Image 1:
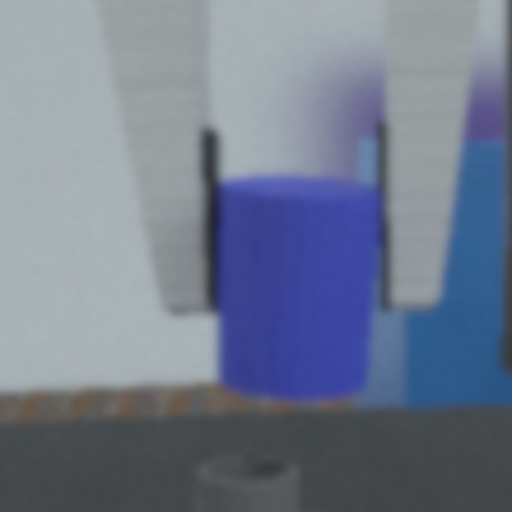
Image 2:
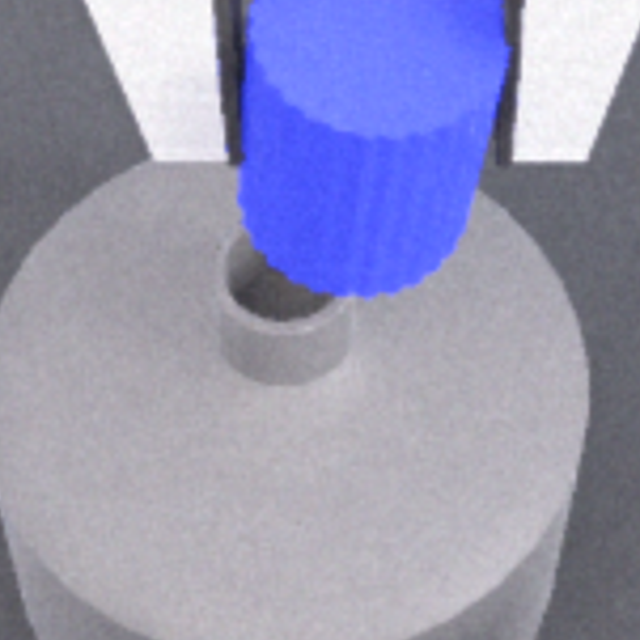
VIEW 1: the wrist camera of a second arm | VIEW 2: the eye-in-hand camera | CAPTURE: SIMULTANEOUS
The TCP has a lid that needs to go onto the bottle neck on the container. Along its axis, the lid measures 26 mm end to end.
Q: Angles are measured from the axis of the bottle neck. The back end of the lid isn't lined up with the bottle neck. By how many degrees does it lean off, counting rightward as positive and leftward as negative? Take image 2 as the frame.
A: +3.6°
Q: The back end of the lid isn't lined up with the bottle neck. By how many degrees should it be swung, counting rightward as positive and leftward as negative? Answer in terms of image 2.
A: -3.6°
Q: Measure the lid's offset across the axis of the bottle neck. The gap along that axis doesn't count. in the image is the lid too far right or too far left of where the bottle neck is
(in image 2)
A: too far right
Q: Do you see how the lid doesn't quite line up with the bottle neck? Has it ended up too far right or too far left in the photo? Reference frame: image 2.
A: It's ended up too far right.
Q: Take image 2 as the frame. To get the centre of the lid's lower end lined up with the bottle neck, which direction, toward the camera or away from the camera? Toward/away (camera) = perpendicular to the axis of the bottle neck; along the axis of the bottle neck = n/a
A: Away
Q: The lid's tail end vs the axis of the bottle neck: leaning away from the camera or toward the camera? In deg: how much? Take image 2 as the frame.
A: Toward, 5.1°
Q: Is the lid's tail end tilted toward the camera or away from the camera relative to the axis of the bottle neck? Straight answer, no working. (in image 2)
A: Toward
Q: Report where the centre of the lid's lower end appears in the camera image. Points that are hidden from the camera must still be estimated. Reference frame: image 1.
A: (291,376)
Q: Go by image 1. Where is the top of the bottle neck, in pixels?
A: (247,468)
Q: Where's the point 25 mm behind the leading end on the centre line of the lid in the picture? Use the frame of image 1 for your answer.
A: (301,189)
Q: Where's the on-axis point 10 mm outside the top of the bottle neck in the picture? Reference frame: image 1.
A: (246,397)
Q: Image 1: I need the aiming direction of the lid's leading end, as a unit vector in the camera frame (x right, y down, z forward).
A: [-0.06, 0.91, 0.41]
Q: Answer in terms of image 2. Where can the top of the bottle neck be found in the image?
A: (284,269)
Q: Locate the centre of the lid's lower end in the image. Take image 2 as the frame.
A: (353,194)
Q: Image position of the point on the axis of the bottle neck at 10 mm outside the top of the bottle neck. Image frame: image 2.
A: (282,207)
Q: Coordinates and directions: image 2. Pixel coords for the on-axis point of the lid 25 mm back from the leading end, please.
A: (379,31)
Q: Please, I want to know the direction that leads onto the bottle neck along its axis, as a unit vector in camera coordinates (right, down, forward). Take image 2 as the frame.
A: [-0.03, 0.63, 0.78]
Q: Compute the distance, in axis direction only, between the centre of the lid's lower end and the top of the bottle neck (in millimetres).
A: 13.1 mm
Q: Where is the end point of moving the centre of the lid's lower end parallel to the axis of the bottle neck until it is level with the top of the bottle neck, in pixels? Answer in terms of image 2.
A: (351,276)
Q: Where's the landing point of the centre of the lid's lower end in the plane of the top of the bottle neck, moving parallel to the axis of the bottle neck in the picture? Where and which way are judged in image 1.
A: (292,470)
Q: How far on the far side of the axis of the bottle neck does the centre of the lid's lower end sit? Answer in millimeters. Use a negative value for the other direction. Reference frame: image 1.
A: -1.4
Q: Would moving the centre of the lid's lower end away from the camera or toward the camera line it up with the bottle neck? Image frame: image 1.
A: Away
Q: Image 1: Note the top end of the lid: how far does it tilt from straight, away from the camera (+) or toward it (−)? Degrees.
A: -5.4°
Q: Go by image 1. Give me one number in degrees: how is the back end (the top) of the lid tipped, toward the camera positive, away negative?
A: +5.4°
